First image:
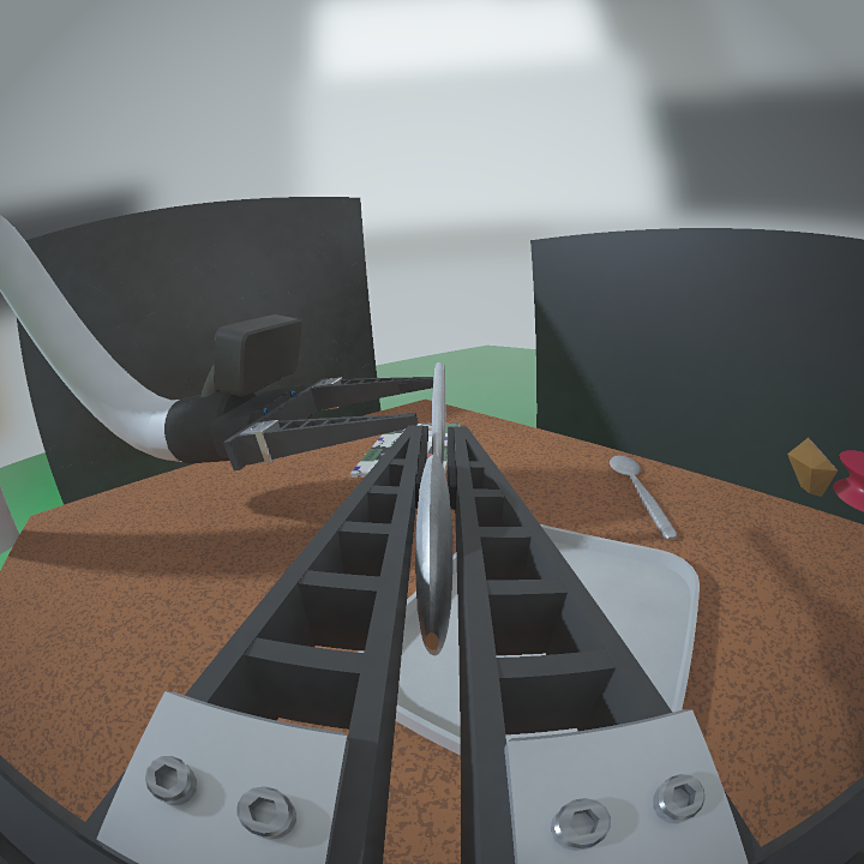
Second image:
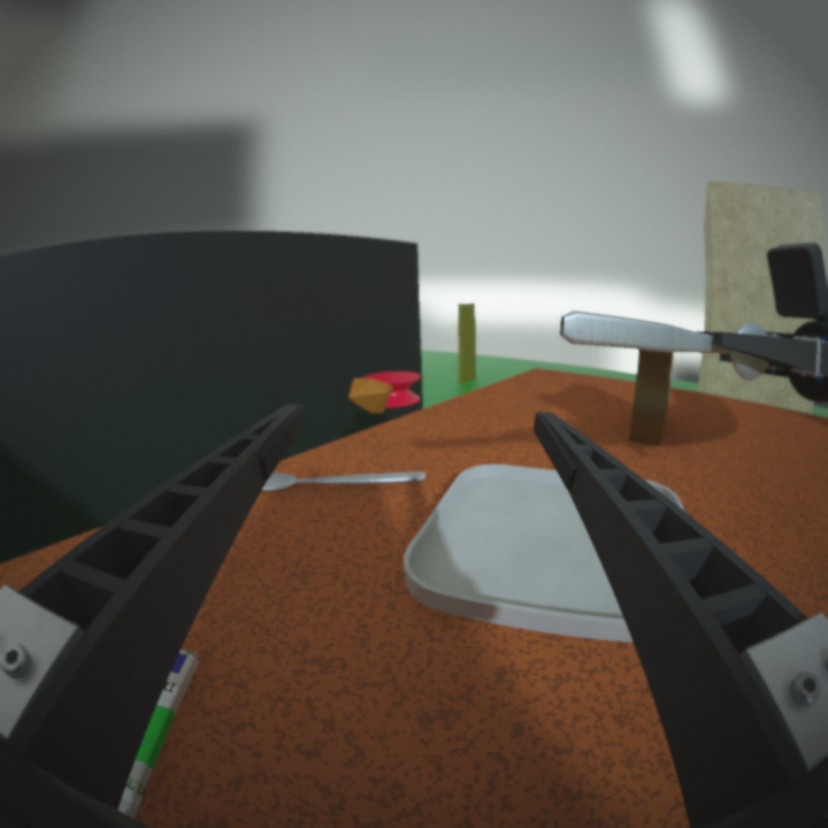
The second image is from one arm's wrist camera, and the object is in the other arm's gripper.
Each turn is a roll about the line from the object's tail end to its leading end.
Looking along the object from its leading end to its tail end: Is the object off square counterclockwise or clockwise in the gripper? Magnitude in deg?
4° clockwise

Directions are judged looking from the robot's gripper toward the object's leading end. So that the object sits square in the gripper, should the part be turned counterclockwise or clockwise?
Clockwise
